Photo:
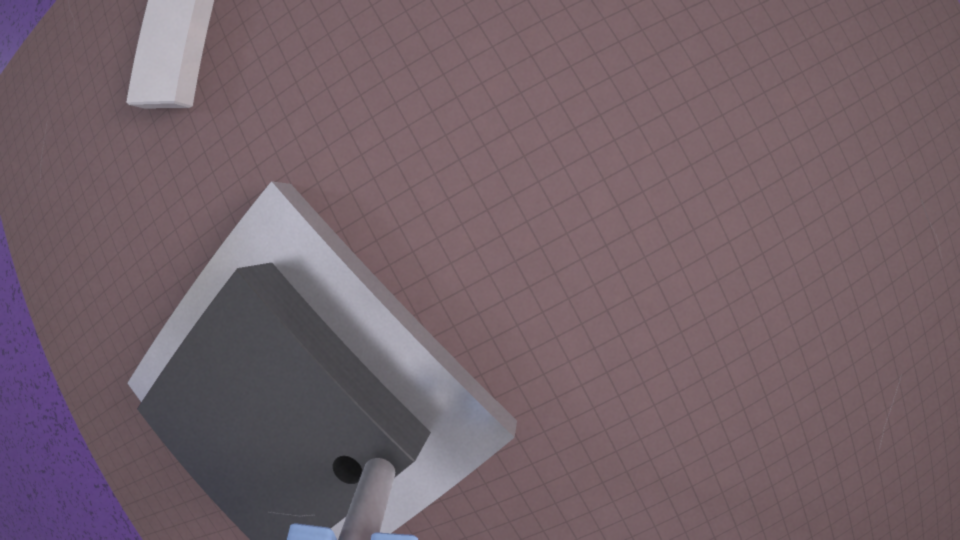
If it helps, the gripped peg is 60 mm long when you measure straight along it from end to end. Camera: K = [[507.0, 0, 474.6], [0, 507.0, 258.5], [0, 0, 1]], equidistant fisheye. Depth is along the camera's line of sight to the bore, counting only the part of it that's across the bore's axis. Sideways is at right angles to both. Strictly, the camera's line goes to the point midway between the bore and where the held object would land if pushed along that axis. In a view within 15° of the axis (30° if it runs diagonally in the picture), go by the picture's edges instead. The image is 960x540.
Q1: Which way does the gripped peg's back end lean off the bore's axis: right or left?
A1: Right
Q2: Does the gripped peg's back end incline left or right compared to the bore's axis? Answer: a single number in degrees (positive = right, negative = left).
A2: 10
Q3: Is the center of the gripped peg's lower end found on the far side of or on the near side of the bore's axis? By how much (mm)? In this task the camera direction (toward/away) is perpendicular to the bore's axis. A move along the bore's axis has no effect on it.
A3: Near side, 7 mm
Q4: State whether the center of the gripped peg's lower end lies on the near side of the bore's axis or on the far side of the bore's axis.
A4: Near side
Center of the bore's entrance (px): [347, 470]
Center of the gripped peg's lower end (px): [379, 470]
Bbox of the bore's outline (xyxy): [332, 455, 362, 484]
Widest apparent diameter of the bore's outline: 33 px
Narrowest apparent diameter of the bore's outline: 25 px
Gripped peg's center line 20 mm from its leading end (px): [363, 522]
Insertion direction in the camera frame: [0.14, -0.08, 0.99]
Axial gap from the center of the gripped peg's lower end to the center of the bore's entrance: 2 mm
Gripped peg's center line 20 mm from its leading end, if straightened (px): [351, 512]
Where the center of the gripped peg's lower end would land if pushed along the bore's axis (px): [382, 466]
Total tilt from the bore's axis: 10 deg
